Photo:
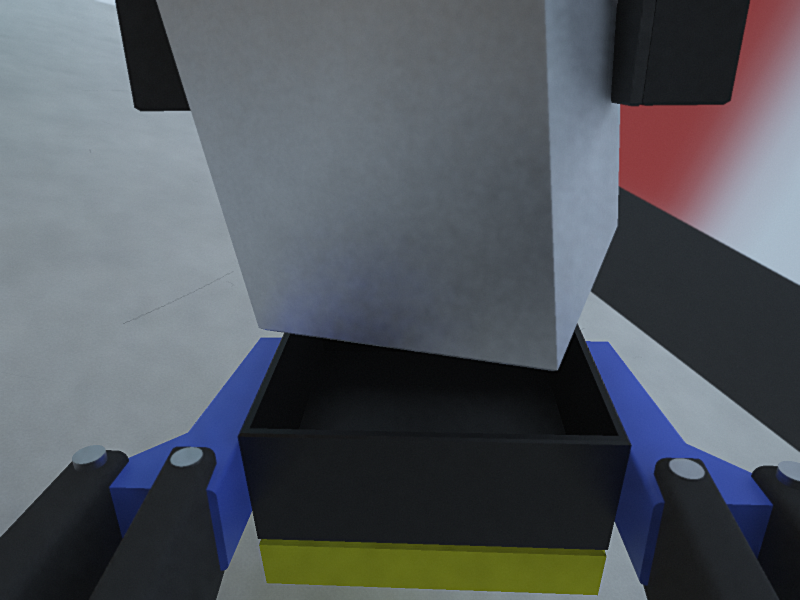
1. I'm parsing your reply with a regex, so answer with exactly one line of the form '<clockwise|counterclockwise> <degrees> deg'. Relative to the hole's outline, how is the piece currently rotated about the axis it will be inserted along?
clockwise 24 deg

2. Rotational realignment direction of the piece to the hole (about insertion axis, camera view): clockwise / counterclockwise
counterclockwise

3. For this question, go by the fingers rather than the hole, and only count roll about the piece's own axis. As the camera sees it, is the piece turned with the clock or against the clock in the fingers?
with

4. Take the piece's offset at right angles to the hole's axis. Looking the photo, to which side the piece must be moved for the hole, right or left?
Left

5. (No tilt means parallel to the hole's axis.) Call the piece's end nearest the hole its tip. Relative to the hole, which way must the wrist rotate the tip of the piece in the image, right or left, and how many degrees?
Left, 8 degrees

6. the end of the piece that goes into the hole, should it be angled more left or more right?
left

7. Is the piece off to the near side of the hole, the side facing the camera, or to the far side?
far
